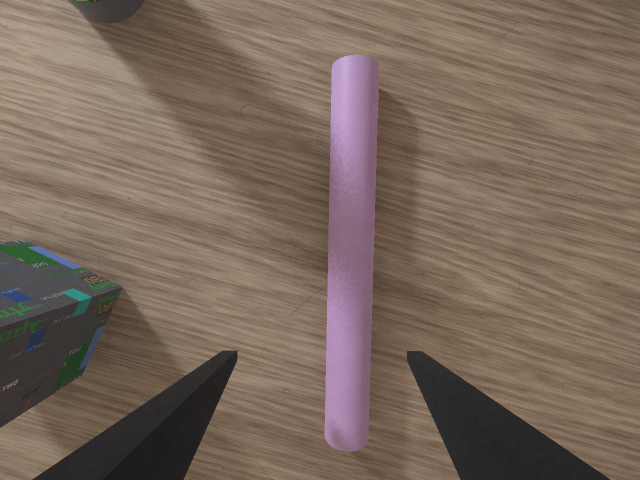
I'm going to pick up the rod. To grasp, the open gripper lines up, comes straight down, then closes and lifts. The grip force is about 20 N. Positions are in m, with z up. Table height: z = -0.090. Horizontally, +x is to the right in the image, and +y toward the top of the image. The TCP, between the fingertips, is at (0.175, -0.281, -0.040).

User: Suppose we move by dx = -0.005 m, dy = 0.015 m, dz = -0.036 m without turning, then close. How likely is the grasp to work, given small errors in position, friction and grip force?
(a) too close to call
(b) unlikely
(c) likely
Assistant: a

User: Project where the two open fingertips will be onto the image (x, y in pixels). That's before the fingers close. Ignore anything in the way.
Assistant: (247, 294) and (378, 294)

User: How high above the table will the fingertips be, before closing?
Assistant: 0.014 m
